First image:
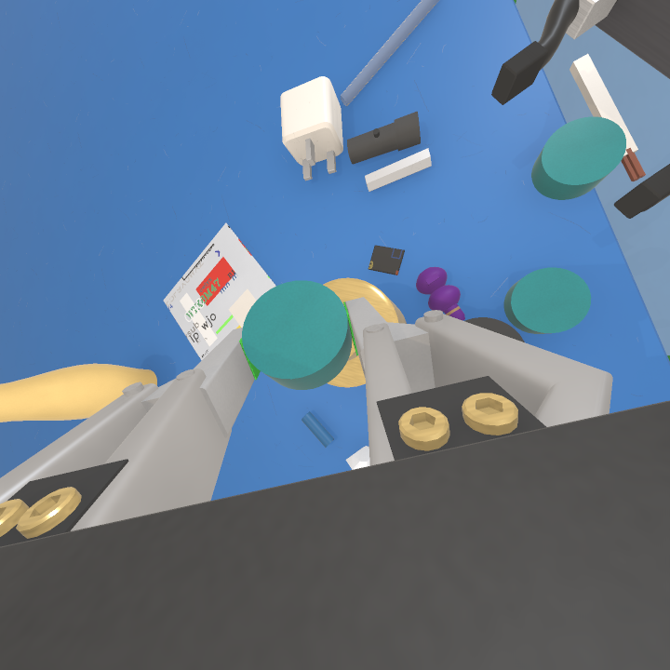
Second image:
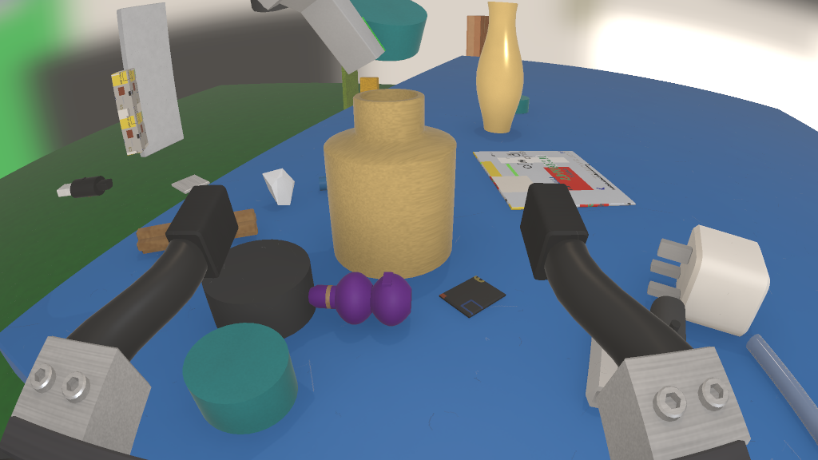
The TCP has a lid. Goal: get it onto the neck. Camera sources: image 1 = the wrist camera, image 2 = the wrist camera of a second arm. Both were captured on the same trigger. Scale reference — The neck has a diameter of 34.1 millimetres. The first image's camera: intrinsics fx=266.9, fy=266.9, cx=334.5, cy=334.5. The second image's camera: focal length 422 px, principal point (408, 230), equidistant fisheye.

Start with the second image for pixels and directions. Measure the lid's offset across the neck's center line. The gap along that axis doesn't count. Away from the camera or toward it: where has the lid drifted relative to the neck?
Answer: Away from it
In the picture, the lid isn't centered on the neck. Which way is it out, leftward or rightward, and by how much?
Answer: Leftward, 4.4 mm
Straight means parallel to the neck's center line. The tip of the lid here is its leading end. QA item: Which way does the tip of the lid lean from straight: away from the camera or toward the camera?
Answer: The tip leans 22° away from the camera.
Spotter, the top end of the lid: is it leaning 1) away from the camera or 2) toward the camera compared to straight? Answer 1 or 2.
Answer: 2
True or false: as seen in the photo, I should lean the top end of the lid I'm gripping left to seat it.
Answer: True
